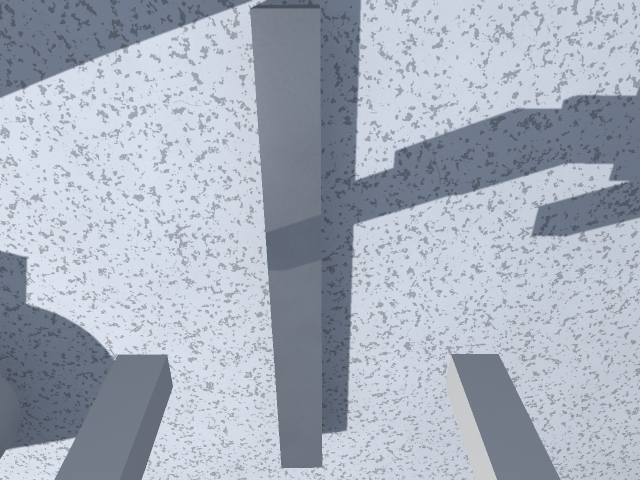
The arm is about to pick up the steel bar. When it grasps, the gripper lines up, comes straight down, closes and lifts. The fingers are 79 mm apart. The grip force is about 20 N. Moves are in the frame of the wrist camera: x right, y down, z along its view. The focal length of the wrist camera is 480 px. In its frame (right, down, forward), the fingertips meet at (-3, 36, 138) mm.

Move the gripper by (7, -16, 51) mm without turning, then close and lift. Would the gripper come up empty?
No.

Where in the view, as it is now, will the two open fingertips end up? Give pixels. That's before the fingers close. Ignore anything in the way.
(229, 290) and (429, 291)
